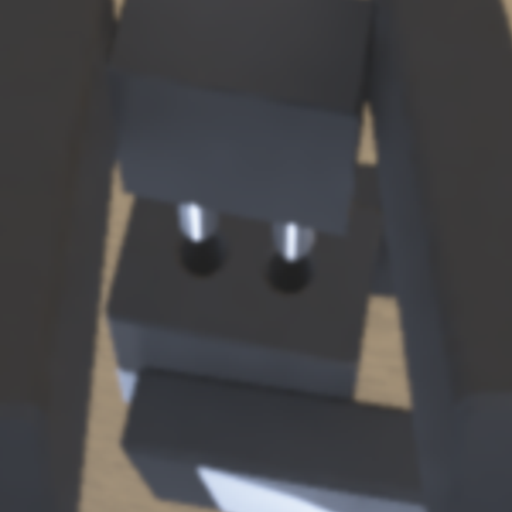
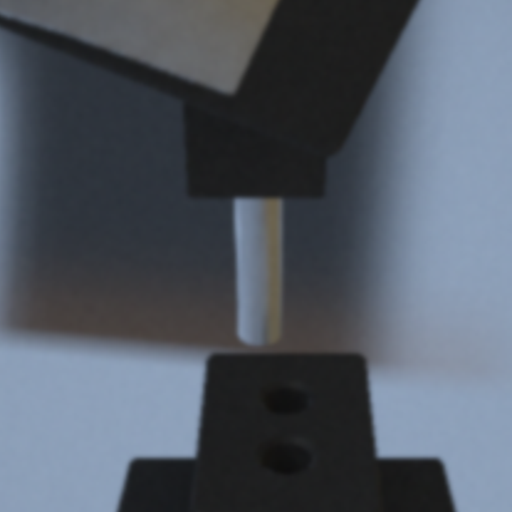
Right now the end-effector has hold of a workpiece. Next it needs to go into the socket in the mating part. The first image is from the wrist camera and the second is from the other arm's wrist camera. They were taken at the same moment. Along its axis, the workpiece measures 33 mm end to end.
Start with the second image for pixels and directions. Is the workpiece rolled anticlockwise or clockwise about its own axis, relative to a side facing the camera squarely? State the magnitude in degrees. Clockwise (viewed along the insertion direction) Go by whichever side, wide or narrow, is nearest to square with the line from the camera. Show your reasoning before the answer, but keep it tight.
Across its tip, its midline runs from (242, 306) to (280, 306)
Square to the camera, that would run from (242, 307) to (280, 306)
So it's rolled about 1° clockwise
=> Clockwise, 1°

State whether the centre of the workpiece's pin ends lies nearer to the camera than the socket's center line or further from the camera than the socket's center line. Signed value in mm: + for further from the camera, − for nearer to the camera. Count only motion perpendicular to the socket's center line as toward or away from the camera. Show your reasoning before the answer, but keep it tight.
The second image: tip at (261, 306), socket at (286, 424)
The first image: tip at (246, 229), socket at (245, 260)
Let g be the gap along the axis, d the offset away from the second image's camera, and s the offset to the right in the second image
s ≈ -2.0 mm
In the second image it looks 9.1 mm out along the axis: 0.8 g + 0.6 d + 0.01 s = 9.1
In the first image it looks 0.1 mm across the axis (right is positive): -0.98 d + 0.21 s = 0.1
Solving: g = 11.8 mm, d = -0.5 mm
=> -0.5

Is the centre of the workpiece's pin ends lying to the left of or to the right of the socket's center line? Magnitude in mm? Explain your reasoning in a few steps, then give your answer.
Tip at (261, 306), socket at (286, 424)
Gap along the axis ≈ 11.9 mm
Pushed straight in, it lands at (262, 428)
Its miss has a component of 23.5 px to the left
Scale that way ≈ 11.85 px/mm
Offset = 23.5 / 11.85 = 2.0 mm
=> Left, 2.0 mm

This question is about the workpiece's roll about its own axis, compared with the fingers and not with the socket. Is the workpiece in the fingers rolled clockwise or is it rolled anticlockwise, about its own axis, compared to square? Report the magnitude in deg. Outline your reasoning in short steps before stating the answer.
Across its tip, its midline runs from (242, 306) to (280, 306)
Square in the fingers, that would run from (242, 308) to (279, 304)
So it's rolled about 13° clockwise
=> Clockwise, 13°
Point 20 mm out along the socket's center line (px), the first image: (243, 164)
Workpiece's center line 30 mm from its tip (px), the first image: (242, 52)
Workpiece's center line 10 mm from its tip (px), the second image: (259, 189)
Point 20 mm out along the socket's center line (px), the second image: (286, 209)
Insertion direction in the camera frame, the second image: [0.00, 0.84, 0.55]
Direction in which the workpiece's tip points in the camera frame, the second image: [0.00, 0.84, 0.54]
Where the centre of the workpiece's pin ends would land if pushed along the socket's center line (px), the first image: (247, 282)

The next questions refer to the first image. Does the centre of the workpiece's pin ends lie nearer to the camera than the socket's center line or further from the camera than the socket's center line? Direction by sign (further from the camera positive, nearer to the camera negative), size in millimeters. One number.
-2.0

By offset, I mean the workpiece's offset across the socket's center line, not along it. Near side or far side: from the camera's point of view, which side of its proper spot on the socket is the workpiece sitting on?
Near side
